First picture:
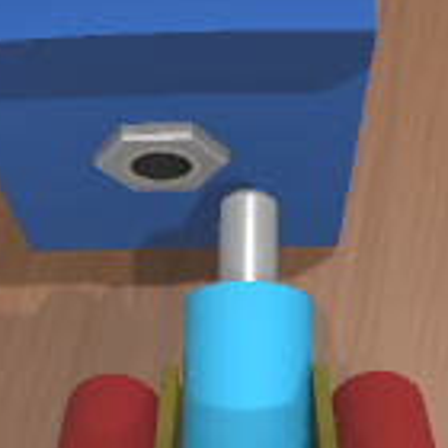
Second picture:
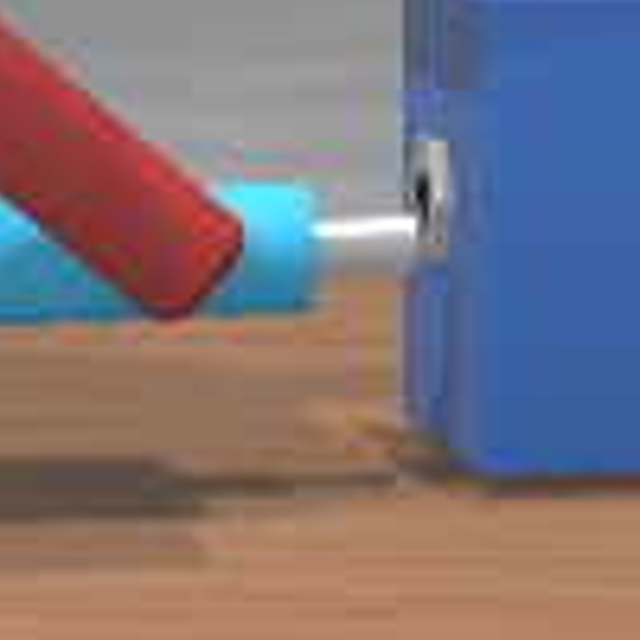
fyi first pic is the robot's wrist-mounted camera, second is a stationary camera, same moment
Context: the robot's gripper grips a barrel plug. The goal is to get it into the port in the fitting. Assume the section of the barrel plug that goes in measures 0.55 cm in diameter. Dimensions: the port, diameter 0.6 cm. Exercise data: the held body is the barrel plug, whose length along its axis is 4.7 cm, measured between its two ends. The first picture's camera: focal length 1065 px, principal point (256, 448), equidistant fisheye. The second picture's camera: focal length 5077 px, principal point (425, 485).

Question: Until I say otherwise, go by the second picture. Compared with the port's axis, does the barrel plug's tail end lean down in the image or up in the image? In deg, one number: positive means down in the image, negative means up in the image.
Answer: +1
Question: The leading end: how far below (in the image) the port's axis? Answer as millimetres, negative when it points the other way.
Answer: +4.2
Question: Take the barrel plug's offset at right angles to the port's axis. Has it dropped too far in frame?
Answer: Yes
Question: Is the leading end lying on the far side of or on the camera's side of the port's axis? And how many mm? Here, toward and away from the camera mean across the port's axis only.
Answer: camera's side, 7.9 mm
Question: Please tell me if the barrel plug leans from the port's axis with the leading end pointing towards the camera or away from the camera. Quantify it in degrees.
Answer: towards, 1°
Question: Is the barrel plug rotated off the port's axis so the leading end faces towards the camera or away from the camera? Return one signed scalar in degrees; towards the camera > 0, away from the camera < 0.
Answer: +1
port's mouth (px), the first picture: (161, 166)
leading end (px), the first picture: (248, 197)
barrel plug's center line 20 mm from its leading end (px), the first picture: (246, 395)
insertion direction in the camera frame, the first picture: [-0.01, -0.98, 0.22]
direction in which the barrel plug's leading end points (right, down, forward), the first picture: [0.01, -0.98, 0.19]
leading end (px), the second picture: (421, 242)
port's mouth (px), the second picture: (423, 197)
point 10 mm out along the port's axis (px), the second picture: (319, 200)
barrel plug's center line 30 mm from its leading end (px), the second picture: (101, 257)
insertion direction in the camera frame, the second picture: [0.98, -0.03, 0.20]
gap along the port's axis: 2.0 mm
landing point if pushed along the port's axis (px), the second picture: (441, 242)
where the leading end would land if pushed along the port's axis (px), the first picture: (248, 179)
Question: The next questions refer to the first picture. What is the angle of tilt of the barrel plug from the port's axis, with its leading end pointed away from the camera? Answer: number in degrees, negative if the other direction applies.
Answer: -1
